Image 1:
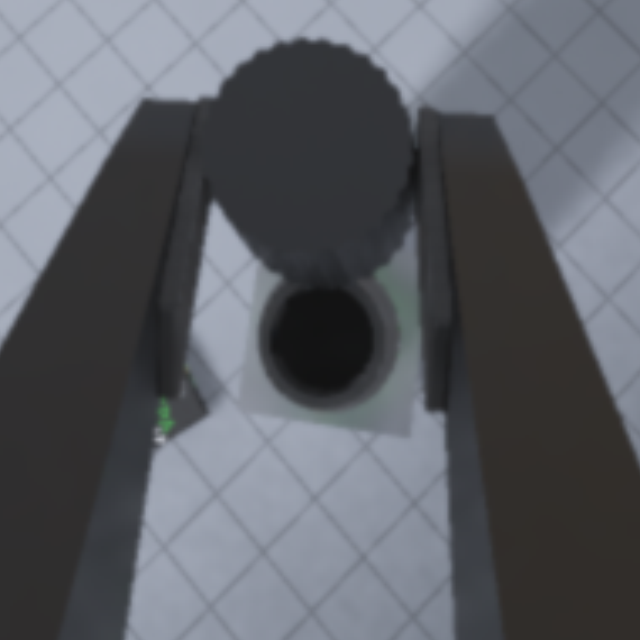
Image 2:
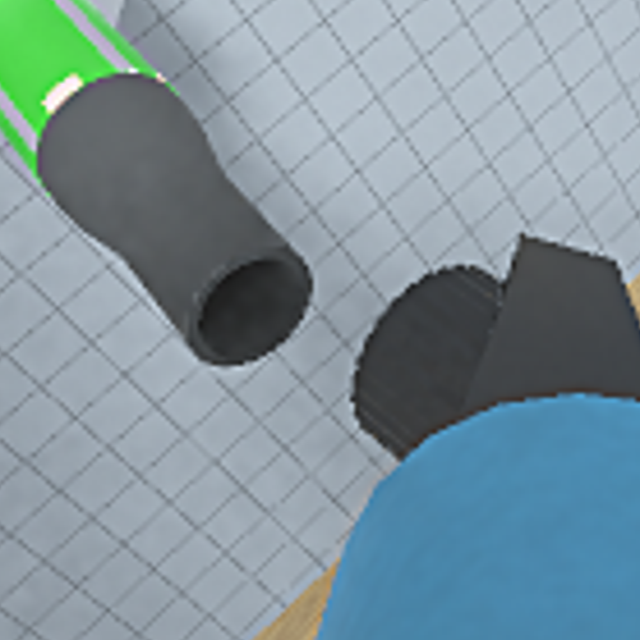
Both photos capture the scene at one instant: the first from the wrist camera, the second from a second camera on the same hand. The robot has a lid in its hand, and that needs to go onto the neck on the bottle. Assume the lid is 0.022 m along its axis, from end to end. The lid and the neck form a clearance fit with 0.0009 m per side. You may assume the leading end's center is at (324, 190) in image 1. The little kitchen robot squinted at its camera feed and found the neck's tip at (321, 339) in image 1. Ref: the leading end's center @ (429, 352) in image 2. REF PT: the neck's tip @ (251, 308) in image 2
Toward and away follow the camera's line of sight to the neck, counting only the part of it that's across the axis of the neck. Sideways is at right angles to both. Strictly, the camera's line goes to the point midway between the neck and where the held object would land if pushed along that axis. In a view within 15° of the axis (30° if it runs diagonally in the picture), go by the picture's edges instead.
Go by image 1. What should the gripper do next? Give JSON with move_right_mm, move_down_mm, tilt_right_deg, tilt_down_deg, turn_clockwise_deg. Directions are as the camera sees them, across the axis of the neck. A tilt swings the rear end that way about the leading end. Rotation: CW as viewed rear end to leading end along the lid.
{"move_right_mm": -0.7, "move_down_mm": 14.2, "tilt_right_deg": 3, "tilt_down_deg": 7, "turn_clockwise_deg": 0}
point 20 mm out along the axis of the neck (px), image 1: (315, 343)
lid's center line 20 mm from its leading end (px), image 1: (308, 147)
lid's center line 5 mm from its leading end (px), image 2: (463, 378)
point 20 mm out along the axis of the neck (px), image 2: (354, 431)
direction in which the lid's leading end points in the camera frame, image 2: [-0.67, -0.32, 0.67]
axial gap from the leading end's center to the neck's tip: 11 mm
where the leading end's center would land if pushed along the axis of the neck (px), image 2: (374, 294)
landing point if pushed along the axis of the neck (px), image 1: (327, 197)
